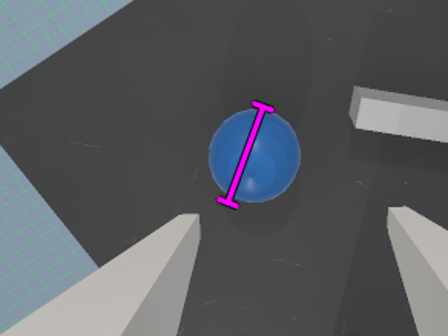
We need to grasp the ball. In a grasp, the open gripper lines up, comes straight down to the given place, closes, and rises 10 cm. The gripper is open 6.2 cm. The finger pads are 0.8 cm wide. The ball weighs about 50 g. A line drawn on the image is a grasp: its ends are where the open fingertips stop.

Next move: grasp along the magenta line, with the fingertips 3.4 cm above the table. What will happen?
It's held firmly, and lifts cleanly.
